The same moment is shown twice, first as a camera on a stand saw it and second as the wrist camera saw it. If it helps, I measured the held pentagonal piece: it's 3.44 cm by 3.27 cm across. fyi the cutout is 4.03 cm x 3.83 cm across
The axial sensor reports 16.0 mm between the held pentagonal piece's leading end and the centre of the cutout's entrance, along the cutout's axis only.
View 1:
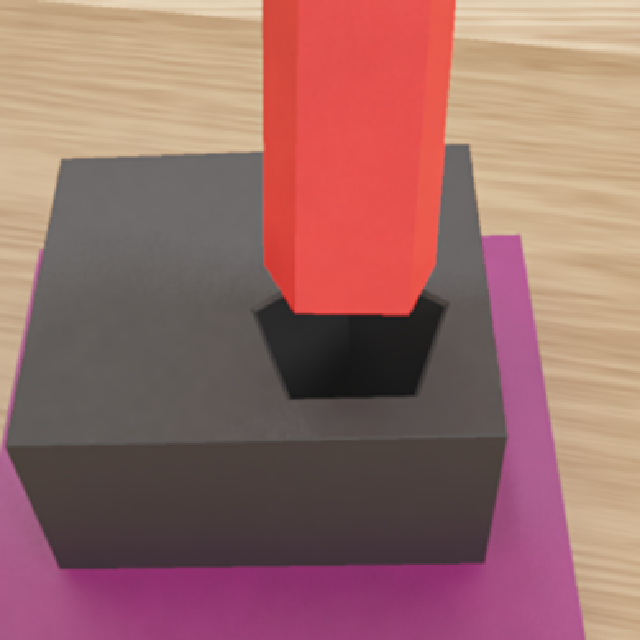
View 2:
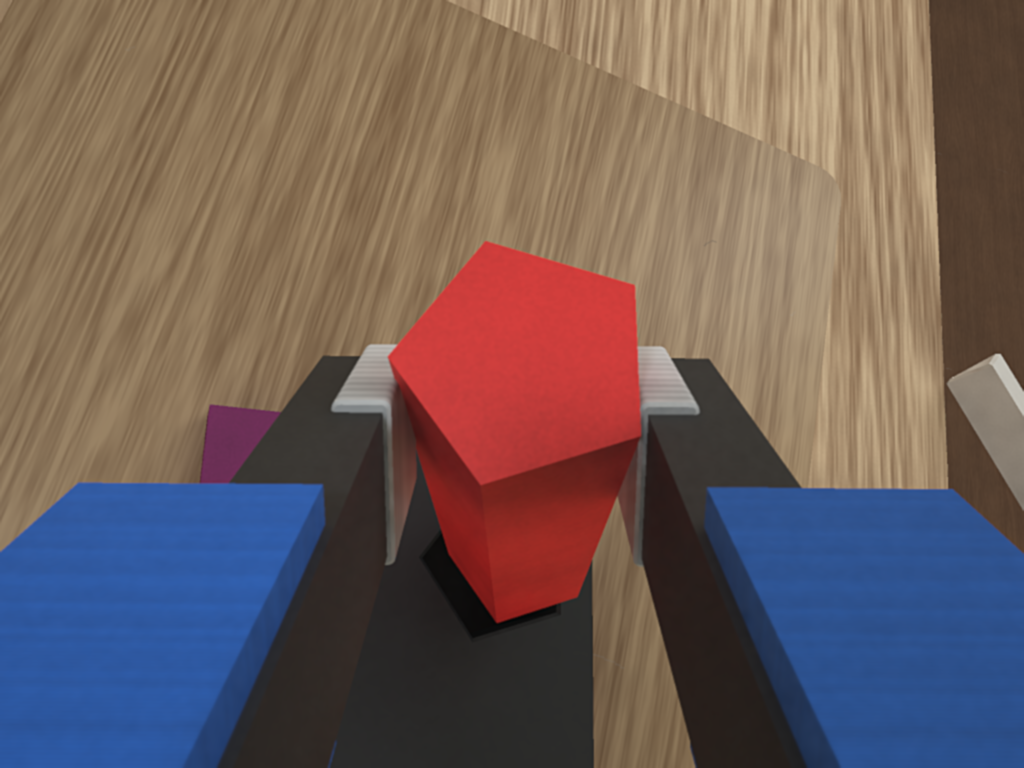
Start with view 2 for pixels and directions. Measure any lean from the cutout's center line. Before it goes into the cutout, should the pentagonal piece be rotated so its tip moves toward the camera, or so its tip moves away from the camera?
It should be rotated so its tip moves toward the camera.
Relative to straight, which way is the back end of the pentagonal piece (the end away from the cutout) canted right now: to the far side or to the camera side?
Camera side
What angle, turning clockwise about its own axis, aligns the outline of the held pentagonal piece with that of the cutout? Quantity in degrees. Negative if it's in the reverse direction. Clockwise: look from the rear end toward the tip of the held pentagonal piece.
0
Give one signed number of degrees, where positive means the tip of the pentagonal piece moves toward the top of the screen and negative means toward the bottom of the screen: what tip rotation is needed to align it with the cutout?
10
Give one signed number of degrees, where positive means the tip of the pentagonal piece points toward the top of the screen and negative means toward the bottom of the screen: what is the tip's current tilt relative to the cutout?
-10
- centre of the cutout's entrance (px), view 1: [350, 329]
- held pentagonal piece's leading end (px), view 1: [349, 277]
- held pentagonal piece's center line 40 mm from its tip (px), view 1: [357, 77]
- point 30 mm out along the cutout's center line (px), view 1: [348, 226]
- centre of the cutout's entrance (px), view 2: [498, 562]
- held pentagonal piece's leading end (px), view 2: [519, 554]
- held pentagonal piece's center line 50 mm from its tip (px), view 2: [521, 508]
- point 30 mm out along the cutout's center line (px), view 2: [539, 547]
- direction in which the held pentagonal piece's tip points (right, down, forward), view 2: [0.00, 0.35, 0.94]
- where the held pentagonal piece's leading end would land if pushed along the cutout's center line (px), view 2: [499, 562]
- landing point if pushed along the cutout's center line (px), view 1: [350, 329]
